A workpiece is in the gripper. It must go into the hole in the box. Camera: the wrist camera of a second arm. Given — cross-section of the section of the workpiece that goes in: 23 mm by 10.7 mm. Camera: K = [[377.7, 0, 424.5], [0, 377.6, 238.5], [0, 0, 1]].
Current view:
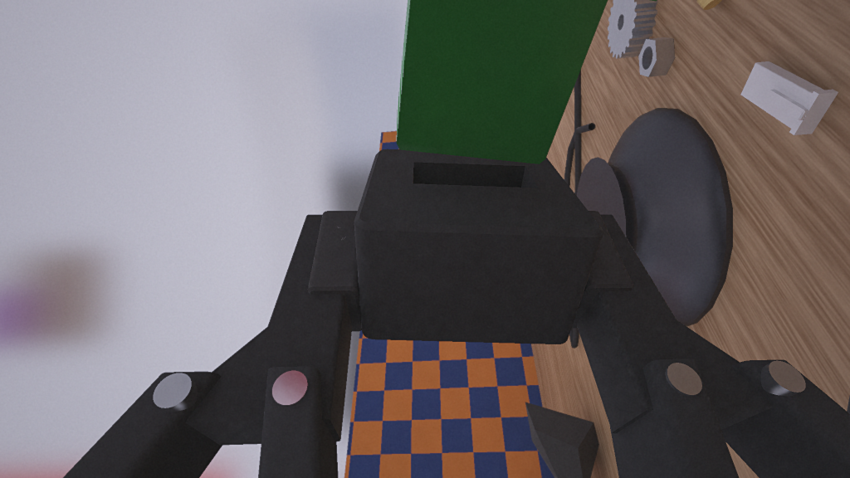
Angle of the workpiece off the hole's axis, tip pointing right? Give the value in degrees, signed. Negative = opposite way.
-7
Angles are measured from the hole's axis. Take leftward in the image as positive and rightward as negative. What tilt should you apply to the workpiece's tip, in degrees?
-7°
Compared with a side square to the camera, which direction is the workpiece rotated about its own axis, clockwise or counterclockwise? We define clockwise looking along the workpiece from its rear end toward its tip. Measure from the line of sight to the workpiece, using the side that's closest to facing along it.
Counterclockwise
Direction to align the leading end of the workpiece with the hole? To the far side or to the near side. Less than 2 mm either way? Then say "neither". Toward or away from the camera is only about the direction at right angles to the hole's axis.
Far side
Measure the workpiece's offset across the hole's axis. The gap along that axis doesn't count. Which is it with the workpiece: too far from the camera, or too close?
Too close to the camera, 9 mm.
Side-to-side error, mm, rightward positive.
-2 mm
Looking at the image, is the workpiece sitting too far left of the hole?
Yes
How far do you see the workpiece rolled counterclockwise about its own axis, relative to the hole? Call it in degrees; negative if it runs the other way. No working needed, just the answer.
3
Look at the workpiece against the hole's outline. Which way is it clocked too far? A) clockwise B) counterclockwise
B
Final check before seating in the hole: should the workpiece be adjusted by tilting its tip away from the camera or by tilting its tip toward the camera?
It should be adjusted by tilting its tip 8° toward the camera.
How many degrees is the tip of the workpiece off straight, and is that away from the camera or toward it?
8°, away from the camera
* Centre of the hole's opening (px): (472, 174)
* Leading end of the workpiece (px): (466, 141)
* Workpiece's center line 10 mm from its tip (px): (481, 78)
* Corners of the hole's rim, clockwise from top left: (413, 162), (525, 166), (538, 187), (412, 183)
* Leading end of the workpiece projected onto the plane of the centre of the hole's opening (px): (461, 193)
